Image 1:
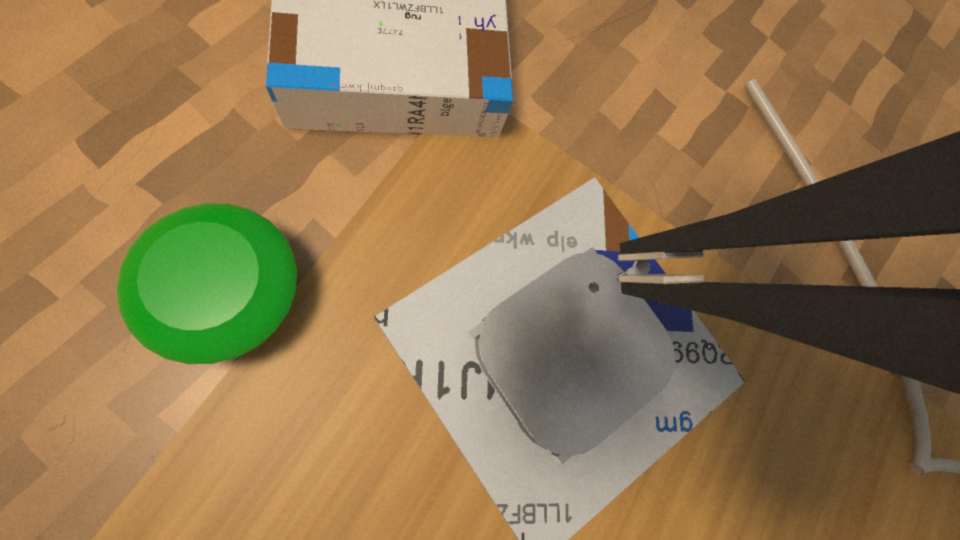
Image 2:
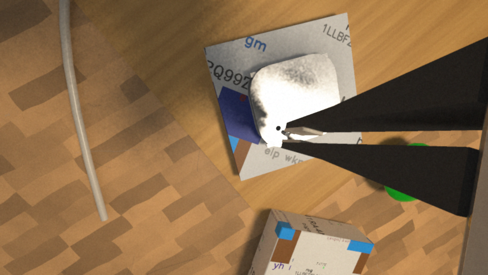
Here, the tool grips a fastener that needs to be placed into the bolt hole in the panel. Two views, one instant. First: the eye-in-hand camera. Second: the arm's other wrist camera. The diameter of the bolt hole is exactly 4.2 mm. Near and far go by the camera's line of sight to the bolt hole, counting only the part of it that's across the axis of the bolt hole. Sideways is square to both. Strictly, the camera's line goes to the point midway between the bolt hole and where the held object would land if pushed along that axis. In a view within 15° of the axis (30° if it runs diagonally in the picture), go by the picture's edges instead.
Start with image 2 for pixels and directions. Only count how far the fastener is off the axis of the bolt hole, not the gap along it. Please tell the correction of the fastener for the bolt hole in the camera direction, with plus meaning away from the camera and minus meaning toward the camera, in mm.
+2 mm
